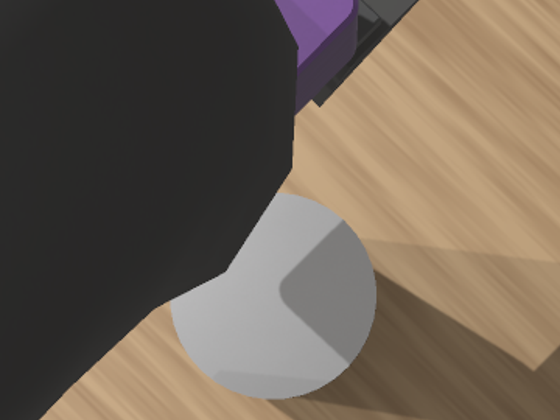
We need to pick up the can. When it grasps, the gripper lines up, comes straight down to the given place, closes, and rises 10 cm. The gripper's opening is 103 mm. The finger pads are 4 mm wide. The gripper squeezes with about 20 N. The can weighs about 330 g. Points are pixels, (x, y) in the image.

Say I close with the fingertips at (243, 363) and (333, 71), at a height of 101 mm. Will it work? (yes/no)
no
